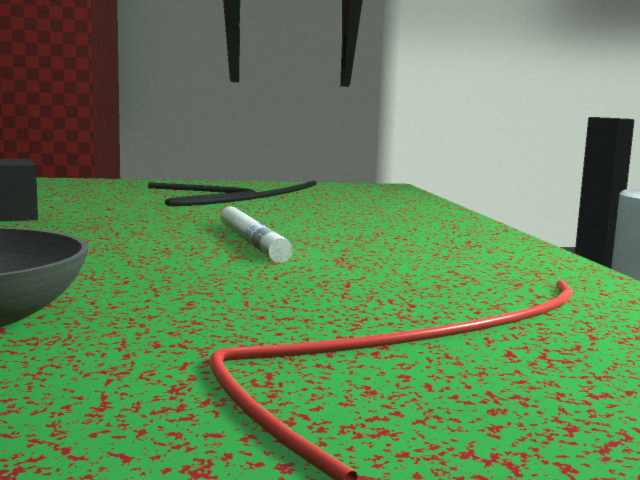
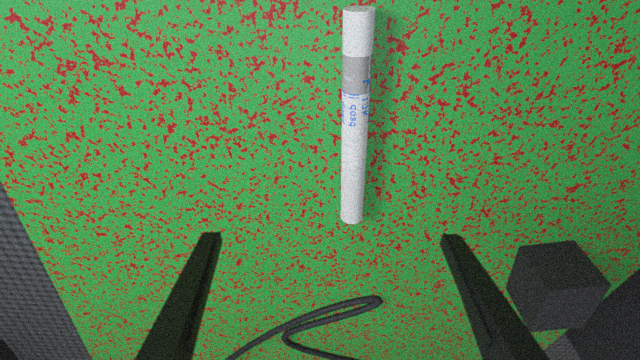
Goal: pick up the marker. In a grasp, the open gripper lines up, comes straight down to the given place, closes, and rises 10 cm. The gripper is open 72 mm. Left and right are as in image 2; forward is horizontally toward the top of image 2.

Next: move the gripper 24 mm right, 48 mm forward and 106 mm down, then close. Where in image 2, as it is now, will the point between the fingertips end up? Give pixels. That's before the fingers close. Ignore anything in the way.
[370, 10]

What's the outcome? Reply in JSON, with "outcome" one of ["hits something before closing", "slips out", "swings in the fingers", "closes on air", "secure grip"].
{"outcome": "secure grip"}

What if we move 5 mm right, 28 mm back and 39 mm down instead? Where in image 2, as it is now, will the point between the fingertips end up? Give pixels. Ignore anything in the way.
[336, 217]

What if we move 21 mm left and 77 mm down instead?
[283, 126]
